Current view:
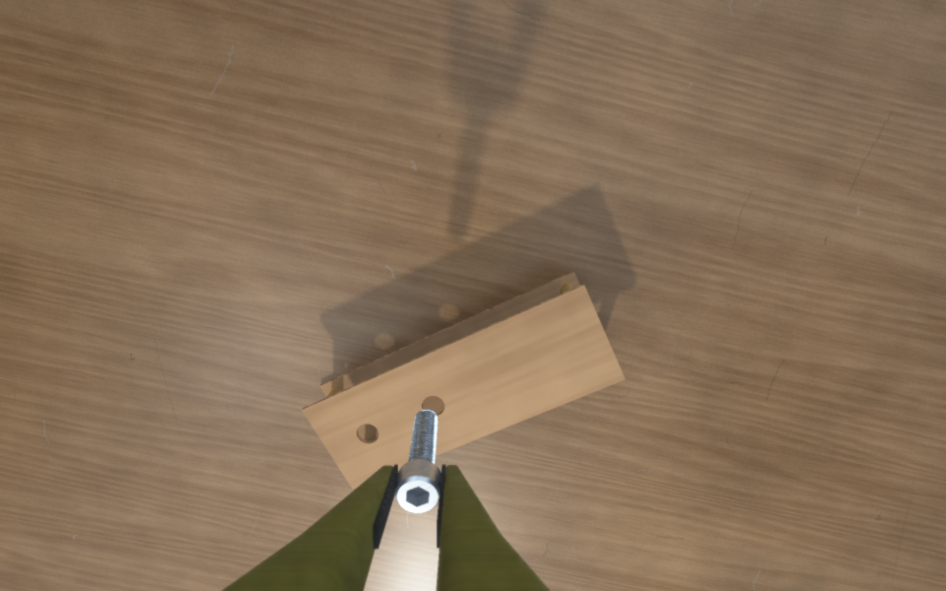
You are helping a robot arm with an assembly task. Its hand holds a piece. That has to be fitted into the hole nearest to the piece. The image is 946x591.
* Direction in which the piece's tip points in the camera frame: [-0.03, -0.33, 0.94]
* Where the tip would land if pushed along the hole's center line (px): [432, 394]
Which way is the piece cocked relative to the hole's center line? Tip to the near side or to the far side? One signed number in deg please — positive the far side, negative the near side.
-2.5
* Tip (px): [426, 418]
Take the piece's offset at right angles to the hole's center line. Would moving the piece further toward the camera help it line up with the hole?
No
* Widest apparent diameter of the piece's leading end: 23 px
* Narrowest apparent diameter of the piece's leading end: 19 px
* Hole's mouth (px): [433, 406]
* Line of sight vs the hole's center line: 30.2 deg
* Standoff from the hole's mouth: 1.7 cm
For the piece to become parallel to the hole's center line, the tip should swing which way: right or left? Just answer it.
Right
